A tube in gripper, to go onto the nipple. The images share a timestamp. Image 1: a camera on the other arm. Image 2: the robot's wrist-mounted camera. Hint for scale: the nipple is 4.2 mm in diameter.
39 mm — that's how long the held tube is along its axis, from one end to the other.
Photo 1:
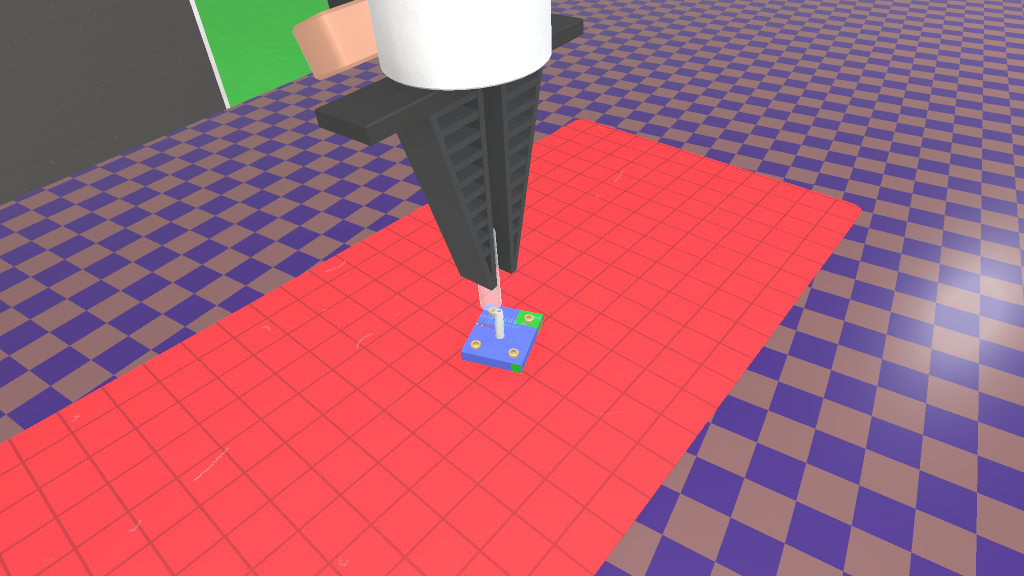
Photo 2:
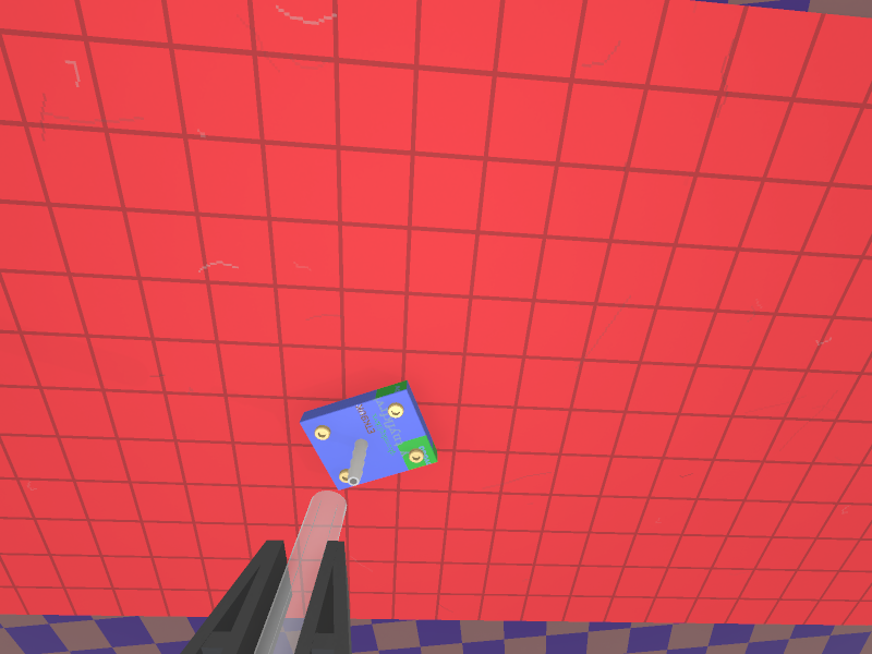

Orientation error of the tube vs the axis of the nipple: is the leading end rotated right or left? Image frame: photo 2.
right
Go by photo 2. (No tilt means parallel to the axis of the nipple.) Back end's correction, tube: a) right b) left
a
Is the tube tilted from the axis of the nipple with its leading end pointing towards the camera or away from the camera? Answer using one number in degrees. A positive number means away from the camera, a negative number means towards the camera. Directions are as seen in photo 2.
1
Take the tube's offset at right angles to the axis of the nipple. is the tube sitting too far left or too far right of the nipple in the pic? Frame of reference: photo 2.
too far left
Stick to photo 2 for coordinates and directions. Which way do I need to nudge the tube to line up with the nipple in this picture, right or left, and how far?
Right, 5 mm
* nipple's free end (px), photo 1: (498, 311)
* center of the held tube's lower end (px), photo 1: (490, 304)
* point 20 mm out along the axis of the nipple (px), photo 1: (497, 276)
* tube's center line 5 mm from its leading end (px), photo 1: (490, 295)
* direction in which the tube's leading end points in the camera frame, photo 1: [0.05, 0.76, 0.65]
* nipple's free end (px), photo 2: (353, 481)
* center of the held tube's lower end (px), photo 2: (329, 503)
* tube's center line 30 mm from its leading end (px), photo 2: (291, 623)
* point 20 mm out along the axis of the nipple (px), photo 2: (340, 544)
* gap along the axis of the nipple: 8 mm
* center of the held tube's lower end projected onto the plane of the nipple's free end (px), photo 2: (335, 481)
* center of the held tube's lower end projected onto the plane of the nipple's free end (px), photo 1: (491, 317)
